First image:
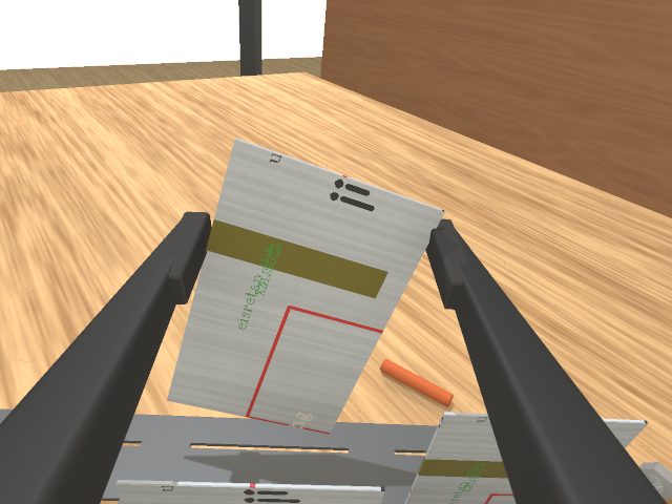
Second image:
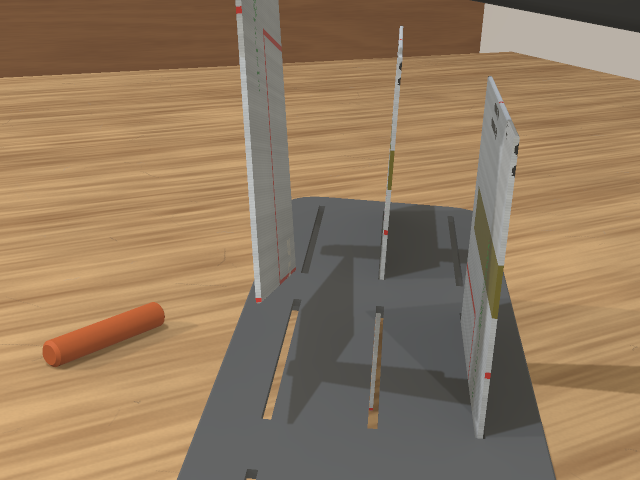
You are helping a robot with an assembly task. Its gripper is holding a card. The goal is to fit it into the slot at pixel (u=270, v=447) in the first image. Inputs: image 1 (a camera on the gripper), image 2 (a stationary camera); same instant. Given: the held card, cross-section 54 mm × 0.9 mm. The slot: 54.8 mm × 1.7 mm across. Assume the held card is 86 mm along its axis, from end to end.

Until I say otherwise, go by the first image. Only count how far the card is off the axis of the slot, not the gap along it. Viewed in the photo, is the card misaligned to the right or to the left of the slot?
Left
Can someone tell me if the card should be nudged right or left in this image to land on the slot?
It should be nudged right.
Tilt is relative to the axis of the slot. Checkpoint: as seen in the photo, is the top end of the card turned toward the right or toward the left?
right
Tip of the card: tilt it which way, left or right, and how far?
16° to the right
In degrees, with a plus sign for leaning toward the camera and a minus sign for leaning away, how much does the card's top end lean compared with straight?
-6°
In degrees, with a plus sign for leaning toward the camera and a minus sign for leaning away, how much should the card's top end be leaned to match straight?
+6°
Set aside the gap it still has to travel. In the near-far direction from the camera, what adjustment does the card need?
Move it nearer the camera.
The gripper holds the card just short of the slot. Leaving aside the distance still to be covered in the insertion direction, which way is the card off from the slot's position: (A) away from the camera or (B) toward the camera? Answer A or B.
A
